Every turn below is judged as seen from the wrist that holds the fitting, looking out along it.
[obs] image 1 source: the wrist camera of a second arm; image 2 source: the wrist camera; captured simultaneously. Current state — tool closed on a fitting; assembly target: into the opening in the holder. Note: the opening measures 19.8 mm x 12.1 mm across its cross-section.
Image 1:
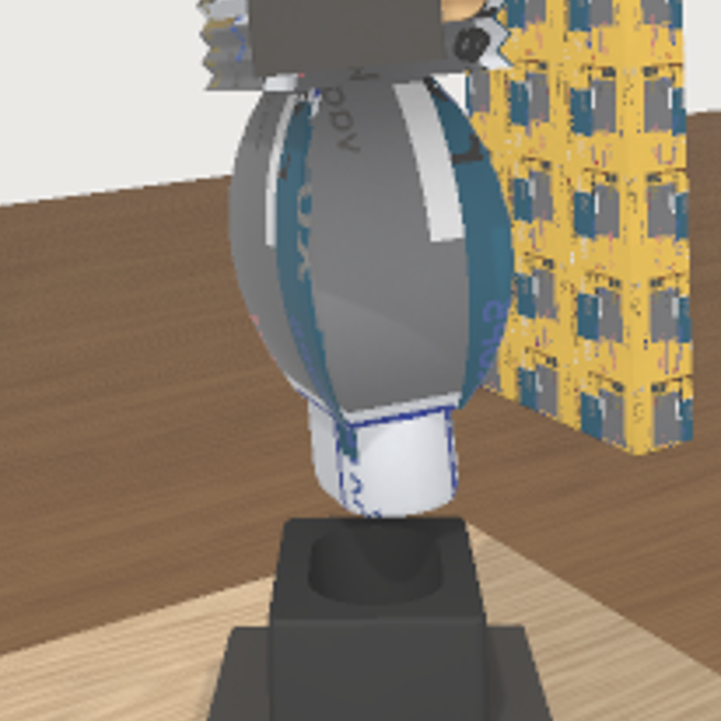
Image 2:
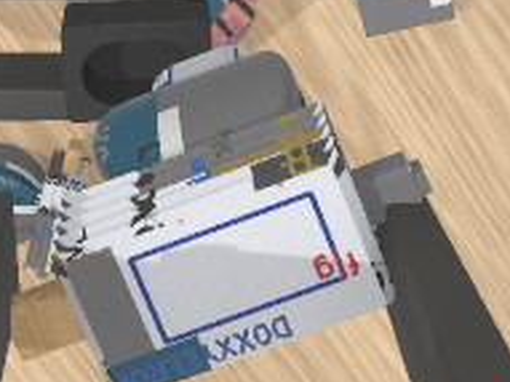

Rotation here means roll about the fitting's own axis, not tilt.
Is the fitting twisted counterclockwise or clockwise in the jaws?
counterclockwise
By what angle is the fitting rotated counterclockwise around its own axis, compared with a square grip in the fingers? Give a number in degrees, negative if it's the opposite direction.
19
